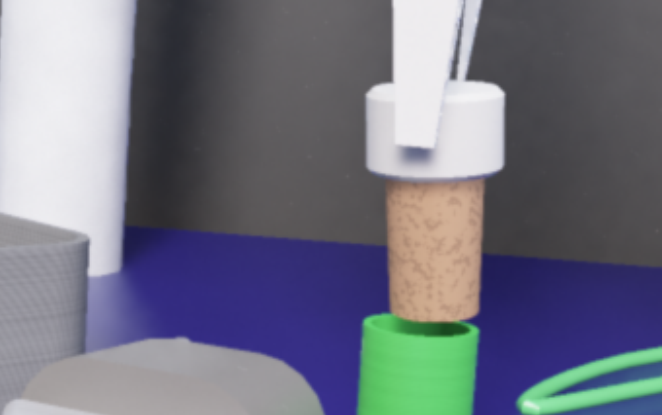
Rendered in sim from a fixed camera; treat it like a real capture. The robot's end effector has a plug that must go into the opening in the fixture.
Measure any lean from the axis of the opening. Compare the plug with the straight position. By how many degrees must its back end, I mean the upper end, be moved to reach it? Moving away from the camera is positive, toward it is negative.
+5°
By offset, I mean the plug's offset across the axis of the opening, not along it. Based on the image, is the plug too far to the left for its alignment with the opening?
No
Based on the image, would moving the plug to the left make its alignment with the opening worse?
No
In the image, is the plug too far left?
No
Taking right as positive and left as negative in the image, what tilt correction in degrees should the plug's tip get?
-4°
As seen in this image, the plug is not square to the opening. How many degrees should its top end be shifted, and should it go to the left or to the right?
4 degrees, to the right
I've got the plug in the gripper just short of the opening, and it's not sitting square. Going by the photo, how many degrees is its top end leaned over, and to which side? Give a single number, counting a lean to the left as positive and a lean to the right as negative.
4°
